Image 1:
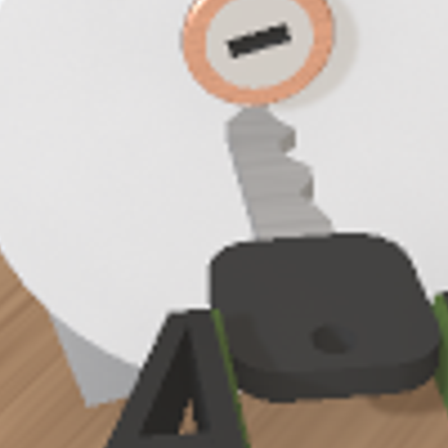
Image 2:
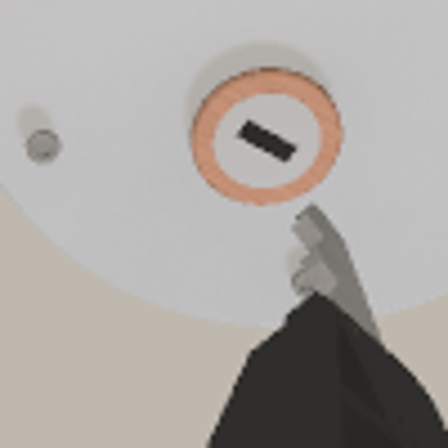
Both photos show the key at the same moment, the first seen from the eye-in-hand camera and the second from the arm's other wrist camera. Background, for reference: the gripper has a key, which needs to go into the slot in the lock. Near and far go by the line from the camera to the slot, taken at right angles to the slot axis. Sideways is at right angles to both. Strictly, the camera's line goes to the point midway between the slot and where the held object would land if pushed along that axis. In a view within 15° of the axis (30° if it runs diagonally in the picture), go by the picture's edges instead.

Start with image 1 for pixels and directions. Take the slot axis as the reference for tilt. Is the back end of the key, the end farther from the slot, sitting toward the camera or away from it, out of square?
Away from it
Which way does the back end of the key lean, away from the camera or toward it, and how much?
Away from the camera, 2 degrees.
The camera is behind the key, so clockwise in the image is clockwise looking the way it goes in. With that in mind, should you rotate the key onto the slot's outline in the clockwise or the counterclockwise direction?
Rotate it in the counterclockwise direction.
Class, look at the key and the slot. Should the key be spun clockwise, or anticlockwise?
anticlockwise
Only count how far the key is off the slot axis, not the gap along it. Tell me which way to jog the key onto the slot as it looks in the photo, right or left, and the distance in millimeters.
Right, 3.3 millimeters
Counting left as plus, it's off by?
3.3 mm
